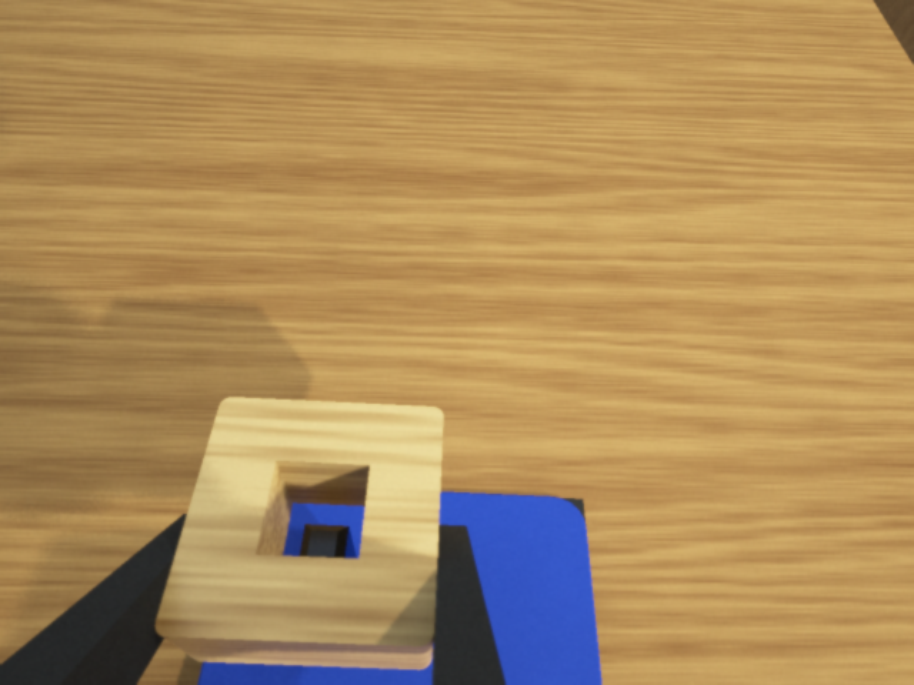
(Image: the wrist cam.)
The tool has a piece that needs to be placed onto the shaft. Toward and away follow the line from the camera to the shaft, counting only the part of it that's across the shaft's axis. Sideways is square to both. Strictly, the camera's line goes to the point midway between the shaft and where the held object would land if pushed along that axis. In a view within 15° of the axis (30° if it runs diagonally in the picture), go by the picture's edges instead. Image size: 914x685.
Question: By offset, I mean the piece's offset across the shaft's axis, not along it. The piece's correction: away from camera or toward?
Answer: Away from the camera.
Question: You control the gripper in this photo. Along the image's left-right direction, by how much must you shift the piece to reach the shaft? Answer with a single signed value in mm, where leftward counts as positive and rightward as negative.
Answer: +0.9 mm
